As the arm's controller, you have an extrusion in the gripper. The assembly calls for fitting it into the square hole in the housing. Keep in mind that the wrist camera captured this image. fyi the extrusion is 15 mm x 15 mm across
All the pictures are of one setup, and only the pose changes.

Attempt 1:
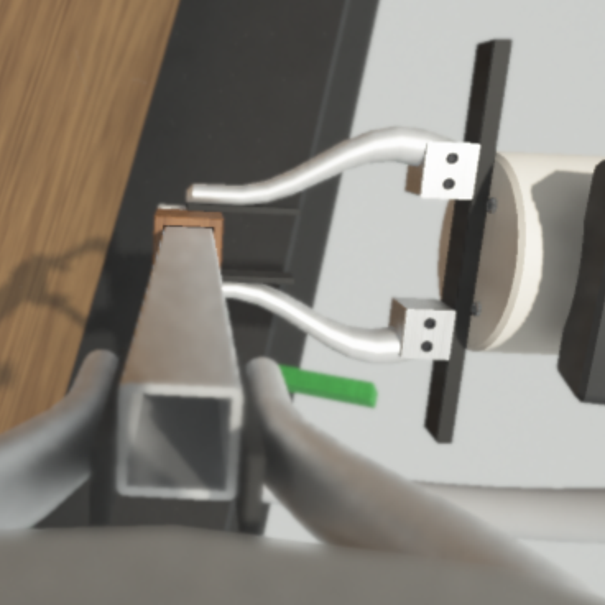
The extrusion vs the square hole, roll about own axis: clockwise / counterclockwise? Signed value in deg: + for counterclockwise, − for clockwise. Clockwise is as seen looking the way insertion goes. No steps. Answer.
0

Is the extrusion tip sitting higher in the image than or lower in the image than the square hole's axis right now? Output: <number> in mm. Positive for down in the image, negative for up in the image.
0.0

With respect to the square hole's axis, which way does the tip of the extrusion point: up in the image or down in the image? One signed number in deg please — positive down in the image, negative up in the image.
0

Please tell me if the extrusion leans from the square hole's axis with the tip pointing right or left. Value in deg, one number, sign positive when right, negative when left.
0
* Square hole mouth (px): [187, 251]
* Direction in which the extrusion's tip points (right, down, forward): [0.03, -0.25, 0.97]

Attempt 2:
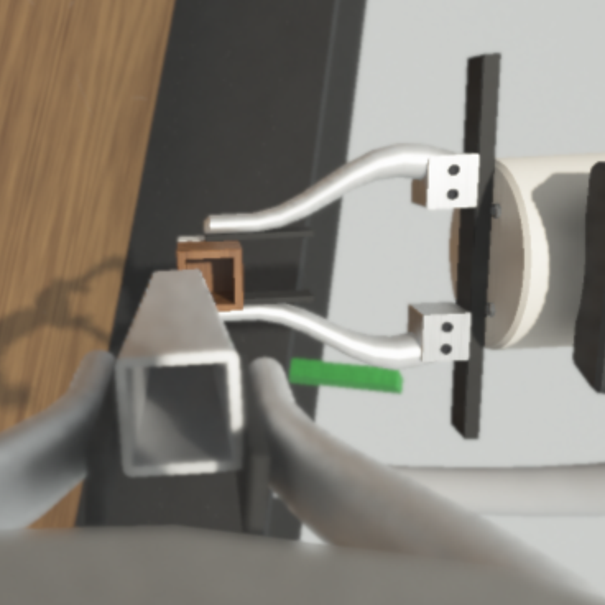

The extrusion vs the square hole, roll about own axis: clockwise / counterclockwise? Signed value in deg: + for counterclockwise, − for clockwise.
1

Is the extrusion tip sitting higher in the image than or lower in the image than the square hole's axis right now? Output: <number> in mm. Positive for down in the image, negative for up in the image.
1.5

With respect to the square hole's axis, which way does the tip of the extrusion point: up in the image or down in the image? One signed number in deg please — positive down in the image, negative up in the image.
7

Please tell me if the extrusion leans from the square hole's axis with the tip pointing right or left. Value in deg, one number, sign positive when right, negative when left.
-1
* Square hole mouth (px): [210, 282]
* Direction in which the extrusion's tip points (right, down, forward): [0.00, -0.13, 0.99]

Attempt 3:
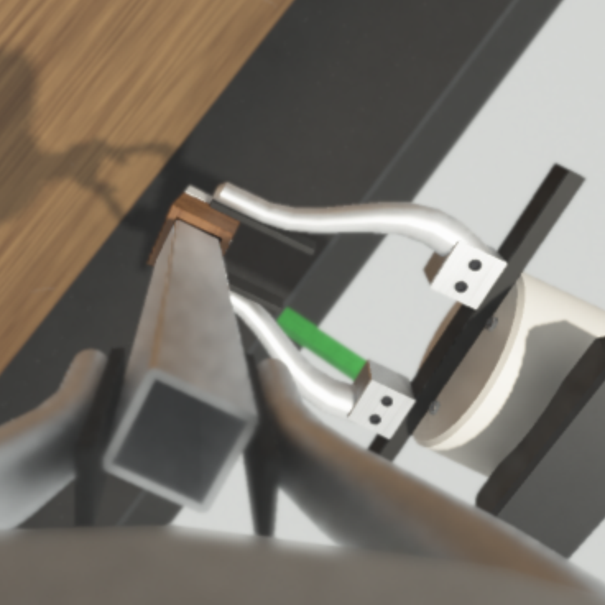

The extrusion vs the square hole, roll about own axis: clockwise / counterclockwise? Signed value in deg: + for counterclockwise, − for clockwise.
-2

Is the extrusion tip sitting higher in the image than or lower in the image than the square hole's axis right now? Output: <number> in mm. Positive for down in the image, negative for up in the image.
-0.3

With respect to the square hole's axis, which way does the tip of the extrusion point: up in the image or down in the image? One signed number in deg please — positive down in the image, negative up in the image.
6

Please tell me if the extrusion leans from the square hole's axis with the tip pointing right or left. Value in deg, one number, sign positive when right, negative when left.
-10
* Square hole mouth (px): [189, 249]
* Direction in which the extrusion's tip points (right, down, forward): [0.03, -0.25, 0.97]

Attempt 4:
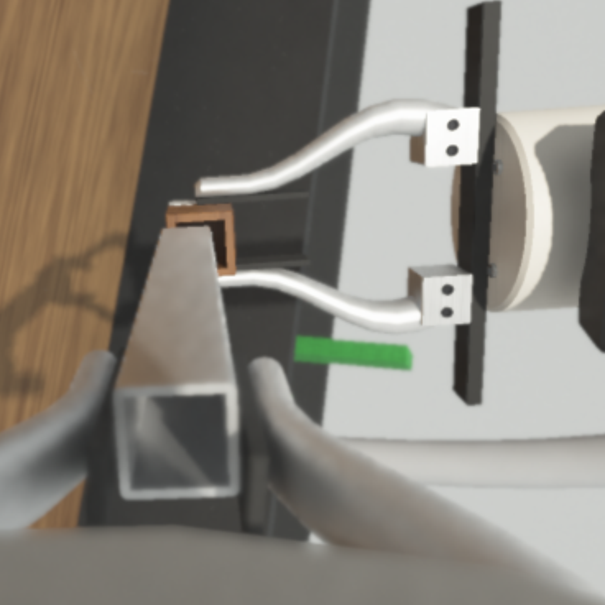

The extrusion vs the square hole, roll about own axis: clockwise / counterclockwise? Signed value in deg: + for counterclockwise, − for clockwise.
-1

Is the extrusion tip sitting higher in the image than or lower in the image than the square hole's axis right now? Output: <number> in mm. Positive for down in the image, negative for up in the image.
0.6

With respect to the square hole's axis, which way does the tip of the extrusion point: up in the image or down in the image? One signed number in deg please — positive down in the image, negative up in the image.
1

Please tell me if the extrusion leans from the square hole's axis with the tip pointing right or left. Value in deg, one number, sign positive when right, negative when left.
-1
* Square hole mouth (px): [201, 245]
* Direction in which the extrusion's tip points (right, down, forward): [0.03, -0.25, 0.97]

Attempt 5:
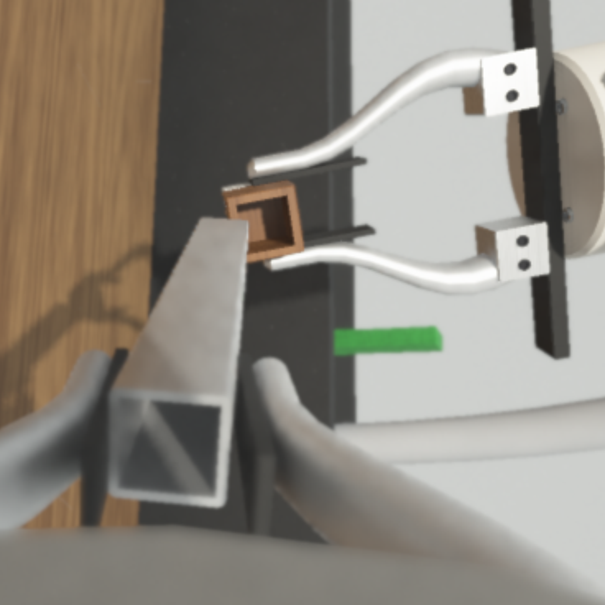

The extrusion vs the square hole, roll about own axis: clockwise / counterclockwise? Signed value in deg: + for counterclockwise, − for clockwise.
-13

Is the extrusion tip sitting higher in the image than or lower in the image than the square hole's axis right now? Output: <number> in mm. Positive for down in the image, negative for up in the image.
5.3

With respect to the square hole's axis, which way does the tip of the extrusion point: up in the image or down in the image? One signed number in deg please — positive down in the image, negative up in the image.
-1

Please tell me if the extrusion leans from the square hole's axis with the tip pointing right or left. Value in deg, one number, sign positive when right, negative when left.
5
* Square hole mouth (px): [265, 225]
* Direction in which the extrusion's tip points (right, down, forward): [0.11, -0.27, 0.96]
